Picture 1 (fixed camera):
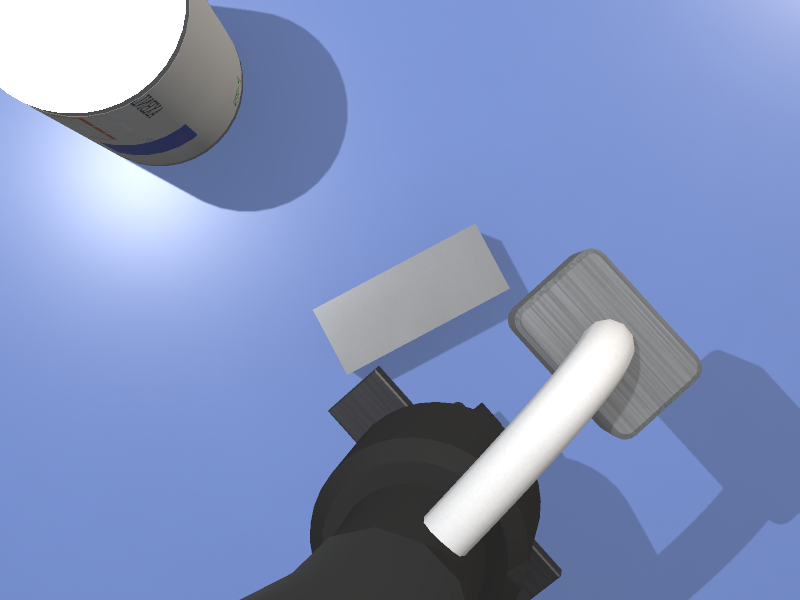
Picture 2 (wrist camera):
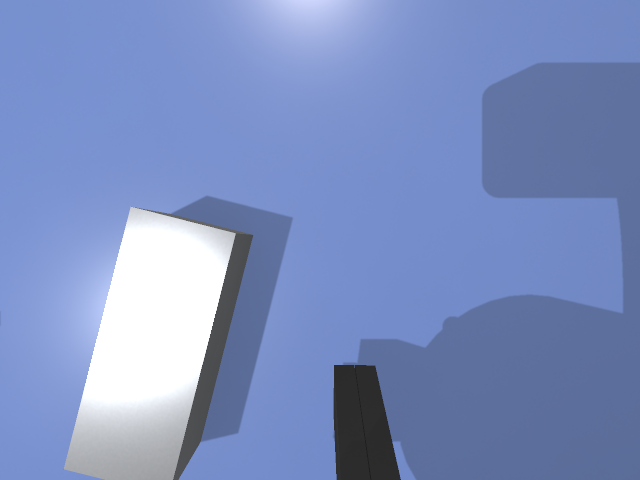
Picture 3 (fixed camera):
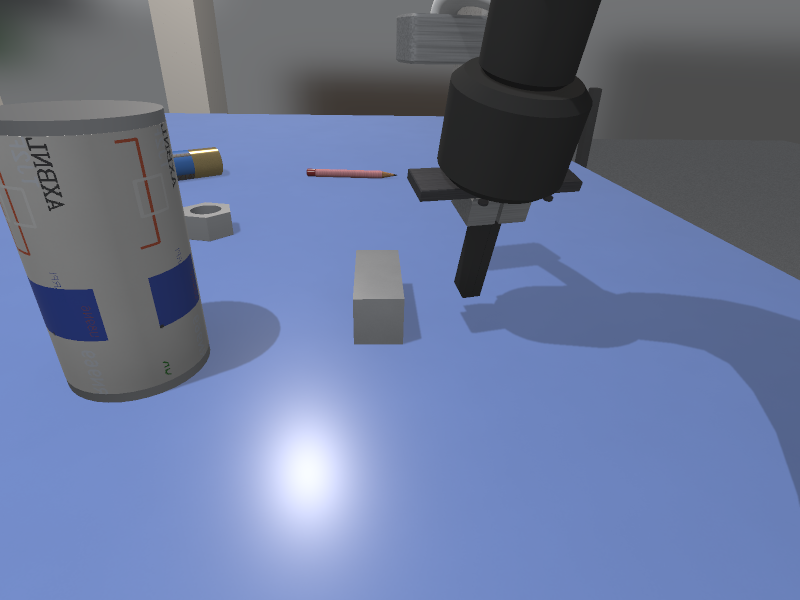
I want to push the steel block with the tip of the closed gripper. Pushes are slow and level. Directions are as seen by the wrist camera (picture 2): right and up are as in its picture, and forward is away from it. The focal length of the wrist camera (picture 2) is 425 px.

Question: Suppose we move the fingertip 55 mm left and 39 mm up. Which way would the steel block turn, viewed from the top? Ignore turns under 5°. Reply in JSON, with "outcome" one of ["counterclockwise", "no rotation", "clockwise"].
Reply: {"outcome": "counterclockwise"}

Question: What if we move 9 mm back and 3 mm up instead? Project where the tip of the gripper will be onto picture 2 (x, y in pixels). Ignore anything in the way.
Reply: (357, 387)
